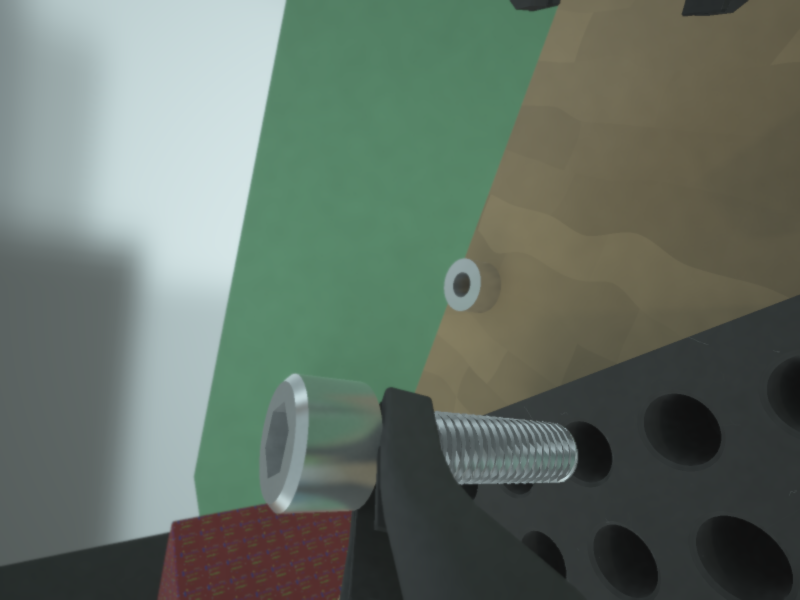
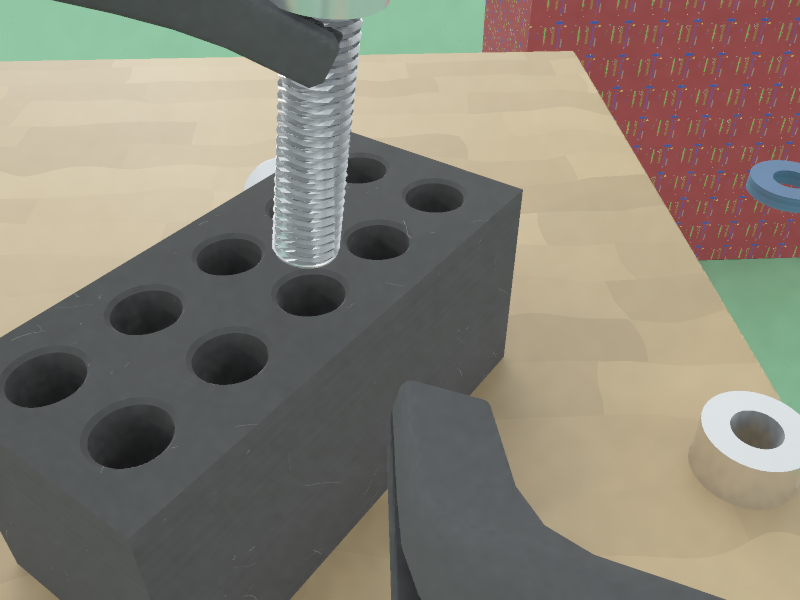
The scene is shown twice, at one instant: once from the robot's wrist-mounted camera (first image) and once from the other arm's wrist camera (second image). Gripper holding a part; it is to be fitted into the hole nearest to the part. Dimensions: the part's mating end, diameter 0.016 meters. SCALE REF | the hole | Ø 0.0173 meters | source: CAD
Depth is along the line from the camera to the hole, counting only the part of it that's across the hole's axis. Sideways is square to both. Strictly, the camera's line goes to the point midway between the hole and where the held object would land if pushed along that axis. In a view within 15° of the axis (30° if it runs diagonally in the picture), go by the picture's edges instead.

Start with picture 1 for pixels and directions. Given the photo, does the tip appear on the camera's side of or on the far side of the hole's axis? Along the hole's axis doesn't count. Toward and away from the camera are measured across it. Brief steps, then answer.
Picture 1: tip at [554, 451], hole at [581, 451]
Picture 2: tip at [305, 248], hole at [310, 291]
Let g be the gap along the axis, d the offset away from picture 1's camera, and s the offset downward in picture 1
s ≈ -1.4 mm
In picture 1 it looks 6.7 mm out along the axis: 0.56 g + 0.83 d + 0.01 s = 6.7
In picture 2 it looks 10.2 mm out along the axis: 0.79 g + 0.44 d + 0.43 s = 10.2
Solving: g = 14.7 mm, d = -1.8 mm
Answer: camera's side

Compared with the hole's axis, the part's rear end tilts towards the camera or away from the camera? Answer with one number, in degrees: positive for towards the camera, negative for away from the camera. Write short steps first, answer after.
If it were straight, the part would be seen about 37° from end-on
It's seen about 39° from end-on
Its rear end leans 39 - 37 = 2° away from the camera, so its tip points towards the camera
Answer: -2
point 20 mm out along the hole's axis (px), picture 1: [539, 460]
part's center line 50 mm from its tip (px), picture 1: [400, 445]
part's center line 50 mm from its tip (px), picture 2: [319, 48]
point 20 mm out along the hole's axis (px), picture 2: [304, 224]
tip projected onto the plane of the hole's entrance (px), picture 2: [310, 296]
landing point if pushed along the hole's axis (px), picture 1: [584, 445]
